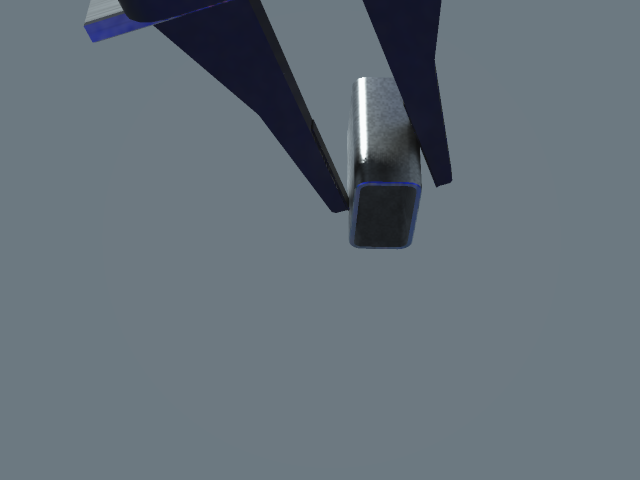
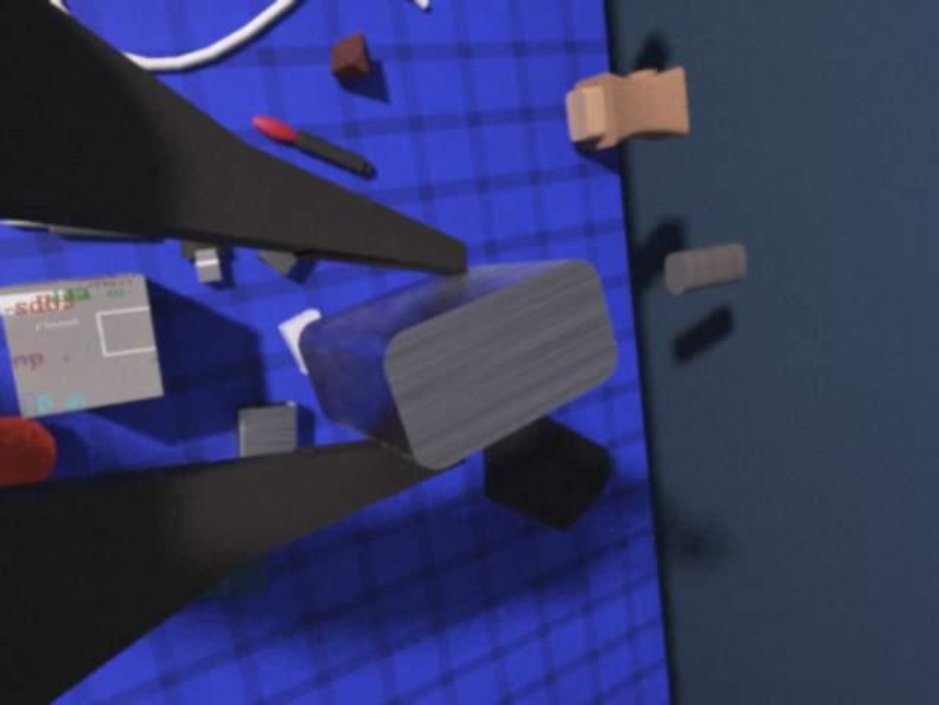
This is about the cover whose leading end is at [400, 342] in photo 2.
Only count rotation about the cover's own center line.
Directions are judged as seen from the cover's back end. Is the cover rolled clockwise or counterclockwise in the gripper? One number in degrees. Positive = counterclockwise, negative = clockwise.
22
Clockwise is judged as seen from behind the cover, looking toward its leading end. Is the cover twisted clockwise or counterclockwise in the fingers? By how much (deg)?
counterclockwise, 22 deg
